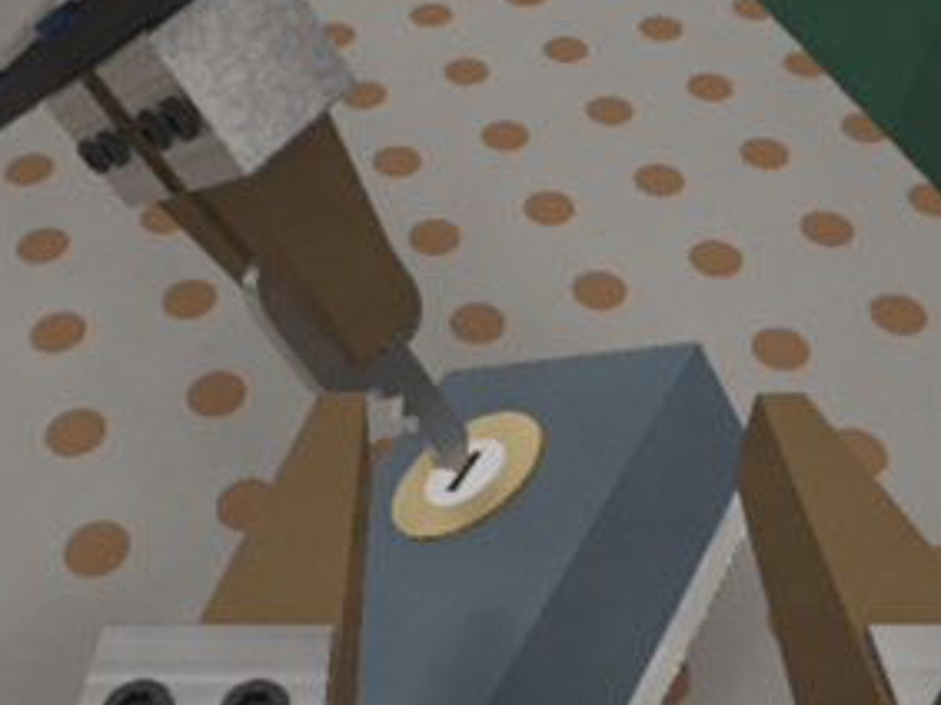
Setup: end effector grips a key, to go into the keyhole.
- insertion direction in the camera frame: [0.52, 0.69, 0.50]
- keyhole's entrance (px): (464, 471)
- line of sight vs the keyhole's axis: 60 deg
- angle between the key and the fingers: 0 deg
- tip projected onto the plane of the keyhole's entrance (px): (471, 481)
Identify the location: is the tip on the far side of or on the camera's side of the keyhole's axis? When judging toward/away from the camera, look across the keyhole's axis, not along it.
camera's side
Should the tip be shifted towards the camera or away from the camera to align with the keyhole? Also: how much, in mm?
away, 4 mm
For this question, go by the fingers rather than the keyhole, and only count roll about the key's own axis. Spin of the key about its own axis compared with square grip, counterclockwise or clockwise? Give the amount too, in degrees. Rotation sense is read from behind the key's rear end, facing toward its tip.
Unclear from this view: somewhere between 10 deg clockwise and 18 deg counterclockwise. A closer look or another angle would help.
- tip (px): (460, 465)
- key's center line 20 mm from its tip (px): (389, 368)
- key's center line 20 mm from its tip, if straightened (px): (389, 368)
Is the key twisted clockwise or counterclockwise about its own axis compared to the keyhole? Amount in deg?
Unclear from this view: somewhere between 14 deg clockwise and 14 deg counterclockwise. I'd look again from closer, or from another side.
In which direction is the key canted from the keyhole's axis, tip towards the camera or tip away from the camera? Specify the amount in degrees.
0 deg
